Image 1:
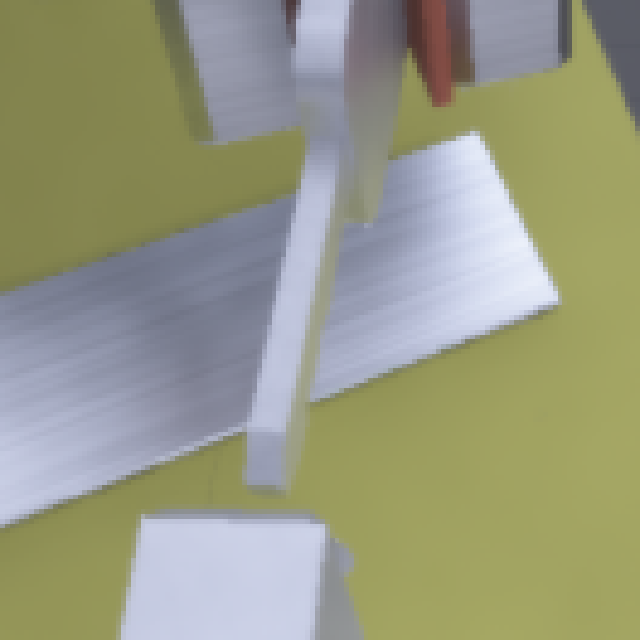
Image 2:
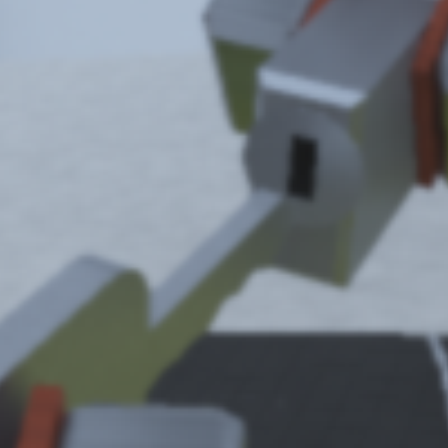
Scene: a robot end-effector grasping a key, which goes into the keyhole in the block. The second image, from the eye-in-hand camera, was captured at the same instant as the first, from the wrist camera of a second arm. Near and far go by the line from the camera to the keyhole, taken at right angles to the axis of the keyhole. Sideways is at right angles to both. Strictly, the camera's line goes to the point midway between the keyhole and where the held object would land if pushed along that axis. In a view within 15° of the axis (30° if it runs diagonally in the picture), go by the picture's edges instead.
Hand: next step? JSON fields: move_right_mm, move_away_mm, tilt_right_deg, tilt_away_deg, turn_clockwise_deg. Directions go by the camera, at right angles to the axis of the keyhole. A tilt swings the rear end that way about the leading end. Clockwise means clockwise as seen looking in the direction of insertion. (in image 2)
{"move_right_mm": -1.1, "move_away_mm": -1.2, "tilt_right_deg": 3, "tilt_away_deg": -2, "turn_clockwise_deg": 0}
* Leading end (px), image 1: [266, 490]
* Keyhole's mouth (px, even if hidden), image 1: [257, 555]
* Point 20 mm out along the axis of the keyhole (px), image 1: [293, 290]
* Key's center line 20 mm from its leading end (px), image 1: [317, 241]
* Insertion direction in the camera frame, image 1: [-0.02, 0.88, -0.47]
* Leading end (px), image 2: [283, 208]
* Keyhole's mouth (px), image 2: [302, 167]
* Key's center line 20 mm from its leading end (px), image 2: [174, 320]
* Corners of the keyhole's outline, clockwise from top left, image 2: [291, 132], [319, 139], [313, 202], [286, 195]
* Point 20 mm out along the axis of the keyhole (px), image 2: [213, 273]
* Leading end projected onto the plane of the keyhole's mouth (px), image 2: [304, 183]
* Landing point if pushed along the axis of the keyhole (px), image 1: [256, 564]
